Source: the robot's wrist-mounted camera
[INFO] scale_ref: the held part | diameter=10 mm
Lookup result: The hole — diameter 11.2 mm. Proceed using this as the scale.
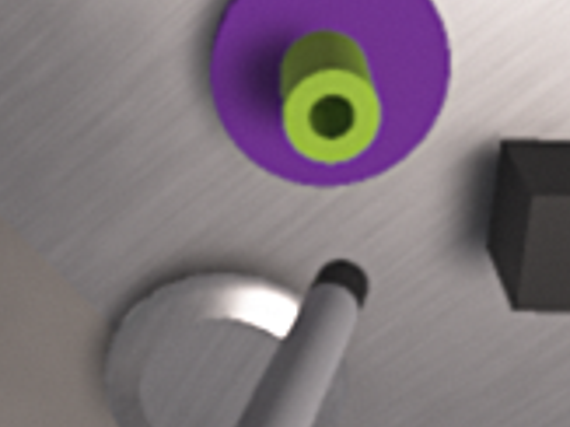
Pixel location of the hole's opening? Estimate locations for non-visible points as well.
(331,117)

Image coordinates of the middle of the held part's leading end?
(343,282)

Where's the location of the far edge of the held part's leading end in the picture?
(346,301)

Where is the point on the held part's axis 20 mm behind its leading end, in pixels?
(320,329)

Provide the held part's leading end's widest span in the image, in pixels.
44

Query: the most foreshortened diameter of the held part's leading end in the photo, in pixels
39

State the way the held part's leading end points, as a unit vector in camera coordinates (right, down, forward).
[0.31, -0.45, 0.84]

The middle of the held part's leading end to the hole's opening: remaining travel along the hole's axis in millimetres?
Hard to tell at this size: roughly 63 to 94 mm. A closer look would settle it.

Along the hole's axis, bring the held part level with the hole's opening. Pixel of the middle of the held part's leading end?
(321,138)

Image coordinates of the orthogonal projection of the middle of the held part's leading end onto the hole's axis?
(356,255)

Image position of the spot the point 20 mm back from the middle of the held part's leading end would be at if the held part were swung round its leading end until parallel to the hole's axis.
(351,333)

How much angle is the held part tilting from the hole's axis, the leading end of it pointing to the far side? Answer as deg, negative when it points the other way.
4

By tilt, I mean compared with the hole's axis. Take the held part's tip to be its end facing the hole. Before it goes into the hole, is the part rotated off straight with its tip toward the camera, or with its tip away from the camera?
It's rotated with its tip away from the camera.

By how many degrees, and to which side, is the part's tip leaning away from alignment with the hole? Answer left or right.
15 degrees, right

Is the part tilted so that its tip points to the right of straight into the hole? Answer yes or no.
yes

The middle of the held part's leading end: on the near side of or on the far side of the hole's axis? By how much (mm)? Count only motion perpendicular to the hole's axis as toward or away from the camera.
4.8 mm to the far side

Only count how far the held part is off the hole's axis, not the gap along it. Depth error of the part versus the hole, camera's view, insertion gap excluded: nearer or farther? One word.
farther
